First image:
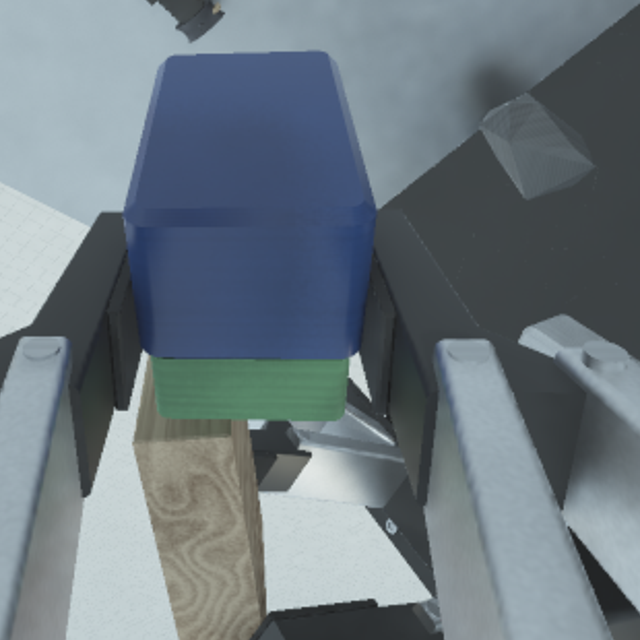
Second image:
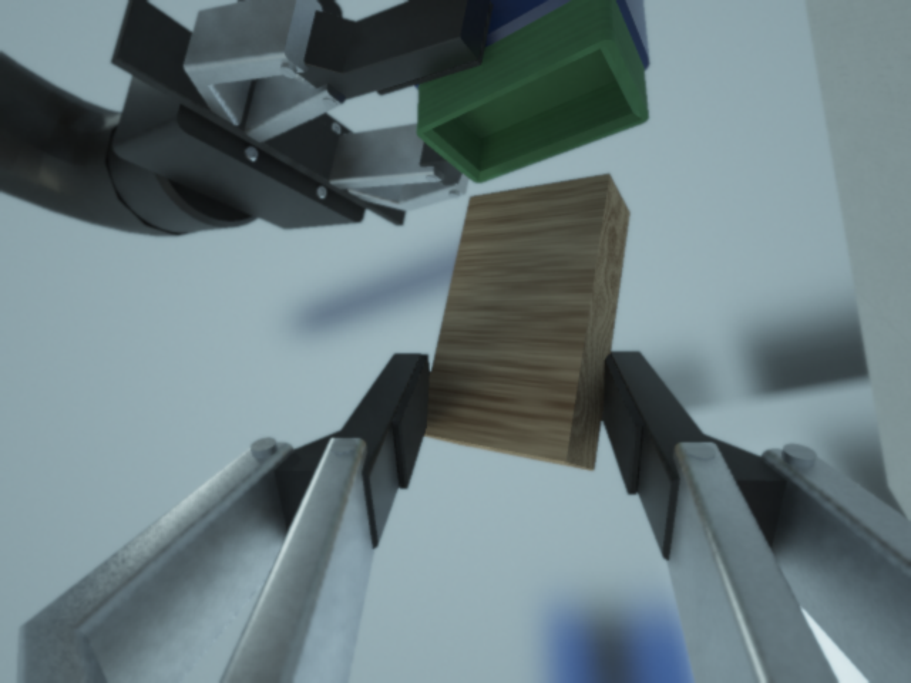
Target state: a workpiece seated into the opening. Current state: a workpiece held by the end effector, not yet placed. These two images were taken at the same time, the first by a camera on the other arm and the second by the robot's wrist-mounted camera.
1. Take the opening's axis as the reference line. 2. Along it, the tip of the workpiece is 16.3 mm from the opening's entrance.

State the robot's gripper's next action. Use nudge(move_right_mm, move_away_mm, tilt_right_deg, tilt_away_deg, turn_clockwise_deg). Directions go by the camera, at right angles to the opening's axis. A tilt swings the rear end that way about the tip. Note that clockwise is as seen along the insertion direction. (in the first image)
nudge(13.6, 0.8, -5, 10, -1)
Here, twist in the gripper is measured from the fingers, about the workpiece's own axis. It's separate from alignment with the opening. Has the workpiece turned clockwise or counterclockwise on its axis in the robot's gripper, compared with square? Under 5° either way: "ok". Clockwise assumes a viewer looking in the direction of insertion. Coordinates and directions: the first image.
Counterclockwise
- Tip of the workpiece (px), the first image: x=187, y=369
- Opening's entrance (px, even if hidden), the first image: x=248, y=309
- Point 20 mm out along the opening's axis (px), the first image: x=249, y=376
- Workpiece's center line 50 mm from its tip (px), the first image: x=217, y=531
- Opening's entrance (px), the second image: x=529, y=126
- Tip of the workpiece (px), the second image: x=547, y=202
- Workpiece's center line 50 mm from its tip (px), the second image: x=517, y=368
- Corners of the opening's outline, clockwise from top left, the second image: x=431, y=134, x=600, y=55, x=633, y=118, x=480, y=176
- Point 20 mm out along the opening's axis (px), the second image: x=531, y=192
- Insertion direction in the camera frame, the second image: [0.01, -0.97, 0.24]
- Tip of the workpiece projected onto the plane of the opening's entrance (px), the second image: x=545, y=153
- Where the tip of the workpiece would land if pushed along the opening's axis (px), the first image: x=183, y=314
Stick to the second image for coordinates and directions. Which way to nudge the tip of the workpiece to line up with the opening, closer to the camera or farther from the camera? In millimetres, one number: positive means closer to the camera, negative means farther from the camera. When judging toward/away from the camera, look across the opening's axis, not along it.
+12.9
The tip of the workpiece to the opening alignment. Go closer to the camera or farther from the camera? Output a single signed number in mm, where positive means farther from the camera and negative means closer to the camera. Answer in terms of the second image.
-12.9
